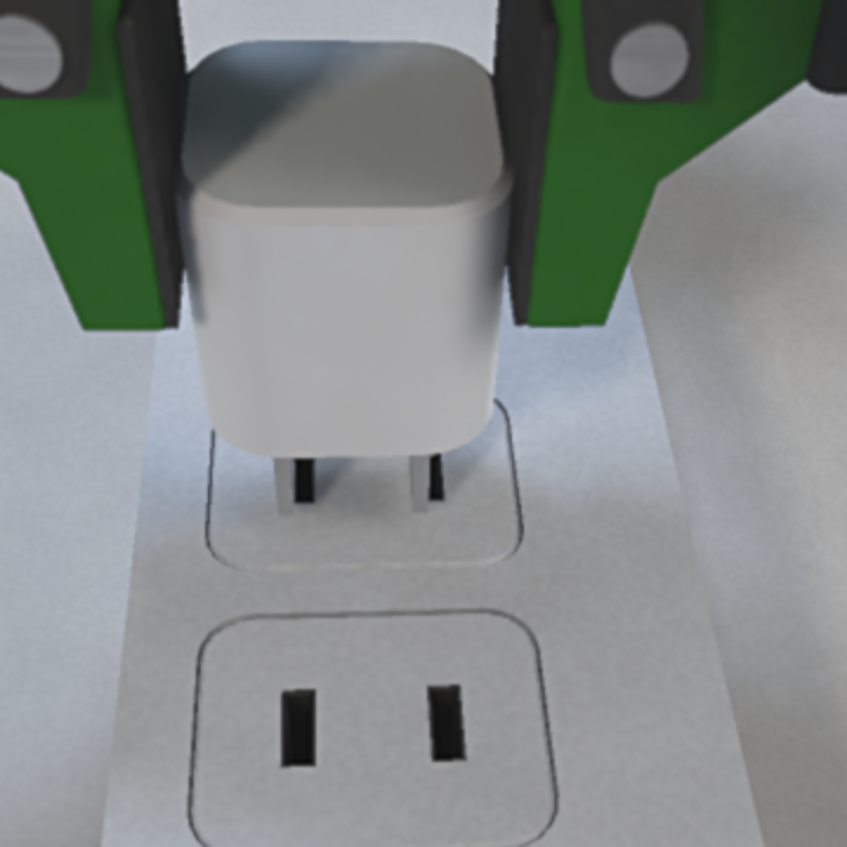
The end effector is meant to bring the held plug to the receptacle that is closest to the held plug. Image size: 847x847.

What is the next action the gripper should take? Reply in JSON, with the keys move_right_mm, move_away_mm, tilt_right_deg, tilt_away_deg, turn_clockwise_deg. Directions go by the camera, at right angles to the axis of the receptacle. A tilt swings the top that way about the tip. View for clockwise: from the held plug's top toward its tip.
{"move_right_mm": 1.1, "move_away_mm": 4.0, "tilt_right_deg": 0, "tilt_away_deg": 0, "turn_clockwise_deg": 0}
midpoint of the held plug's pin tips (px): (352, 492)
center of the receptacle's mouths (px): (364, 473)
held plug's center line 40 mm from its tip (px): (343, 126)
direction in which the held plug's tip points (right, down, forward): [-0.06, 0.62, 0.78]
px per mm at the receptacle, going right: 10.0
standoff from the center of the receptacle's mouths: 1.6 mm
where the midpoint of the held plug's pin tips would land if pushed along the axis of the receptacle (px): (353, 503)
